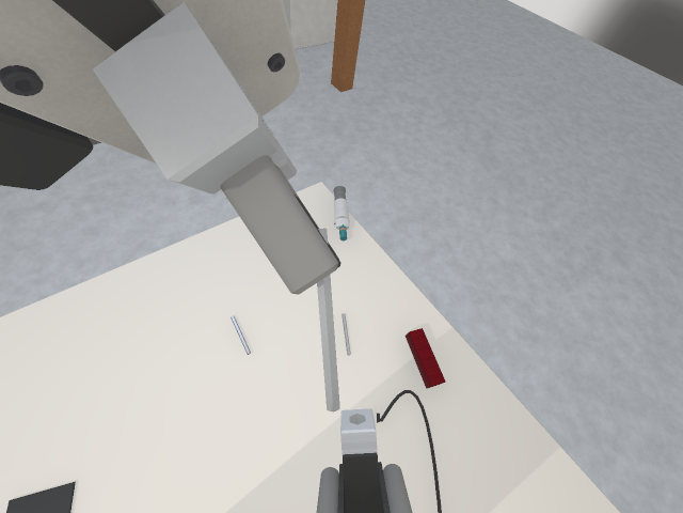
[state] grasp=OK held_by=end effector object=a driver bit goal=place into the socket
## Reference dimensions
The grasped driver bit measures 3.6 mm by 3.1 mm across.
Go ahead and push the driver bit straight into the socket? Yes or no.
No. Roll the driver bit 3° clockwise, as seen from its tail end. Move the driver bit 5.4 mm to the right. Then slide it straight in.
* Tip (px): (333, 408)
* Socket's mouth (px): (357, 418)
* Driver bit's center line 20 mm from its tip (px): (327, 324)
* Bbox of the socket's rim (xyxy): [349, 413, 365, 424]
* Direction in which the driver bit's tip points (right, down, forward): [0.07, 0.99, 0.07]
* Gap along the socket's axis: 2.9 mm
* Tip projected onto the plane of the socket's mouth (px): (334, 420)
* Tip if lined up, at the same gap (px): (356, 406)
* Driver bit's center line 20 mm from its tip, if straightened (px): (327, 324)
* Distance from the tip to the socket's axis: 5.4 mm
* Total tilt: 0°
